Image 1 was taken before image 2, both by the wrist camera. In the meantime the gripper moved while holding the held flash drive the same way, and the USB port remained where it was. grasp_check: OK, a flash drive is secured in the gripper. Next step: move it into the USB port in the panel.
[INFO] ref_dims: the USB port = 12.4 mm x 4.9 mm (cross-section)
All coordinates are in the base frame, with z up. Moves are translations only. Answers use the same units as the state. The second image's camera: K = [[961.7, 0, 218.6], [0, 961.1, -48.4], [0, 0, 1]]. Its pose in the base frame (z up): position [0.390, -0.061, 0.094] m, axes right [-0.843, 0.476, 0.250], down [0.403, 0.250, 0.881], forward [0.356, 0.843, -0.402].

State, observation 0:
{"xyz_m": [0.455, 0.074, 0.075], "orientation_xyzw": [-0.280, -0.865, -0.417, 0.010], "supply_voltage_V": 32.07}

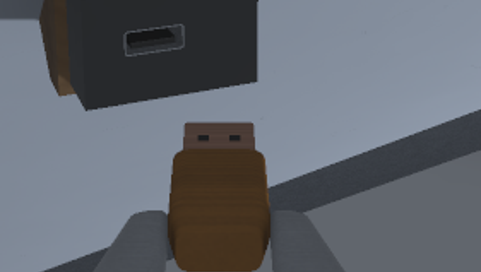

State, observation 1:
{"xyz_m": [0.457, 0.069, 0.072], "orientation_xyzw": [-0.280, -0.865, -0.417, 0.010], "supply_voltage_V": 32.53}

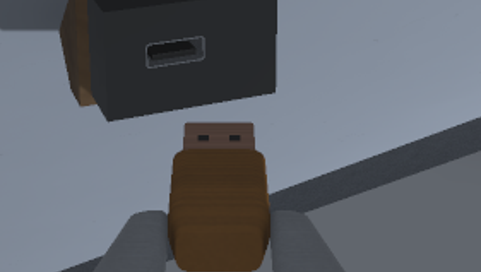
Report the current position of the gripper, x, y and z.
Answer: [0.457, 0.069, 0.072]
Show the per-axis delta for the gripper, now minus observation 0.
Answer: [0.002, -0.005, -0.003]
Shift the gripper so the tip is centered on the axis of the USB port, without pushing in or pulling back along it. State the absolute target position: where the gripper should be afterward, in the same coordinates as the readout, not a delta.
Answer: [0.454, 0.072, 0.072]
